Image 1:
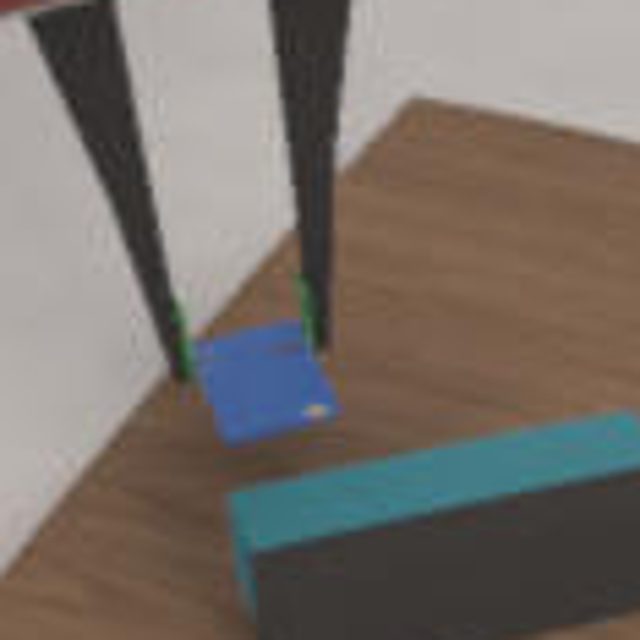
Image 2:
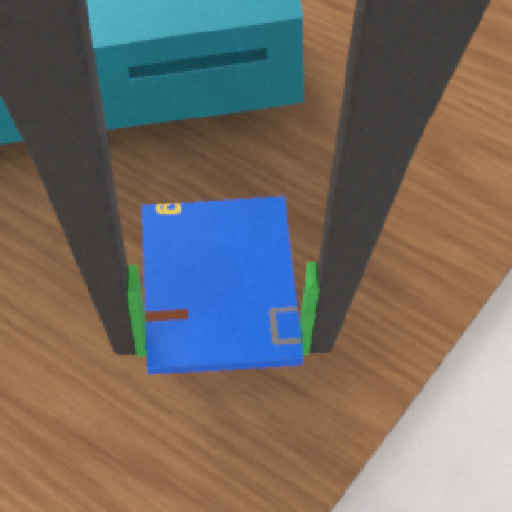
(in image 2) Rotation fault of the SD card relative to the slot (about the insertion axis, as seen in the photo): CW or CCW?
CW

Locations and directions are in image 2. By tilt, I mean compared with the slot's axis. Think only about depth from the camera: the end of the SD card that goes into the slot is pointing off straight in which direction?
Away from the camera

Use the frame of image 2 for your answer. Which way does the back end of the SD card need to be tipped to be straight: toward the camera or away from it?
The back end needs to be tipped away from the camera.

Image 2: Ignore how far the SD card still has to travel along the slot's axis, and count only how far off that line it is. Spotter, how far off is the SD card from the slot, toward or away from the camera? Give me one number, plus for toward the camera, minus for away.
-3.7 mm

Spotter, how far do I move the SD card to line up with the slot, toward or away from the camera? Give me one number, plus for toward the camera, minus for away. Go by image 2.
+3.7 mm
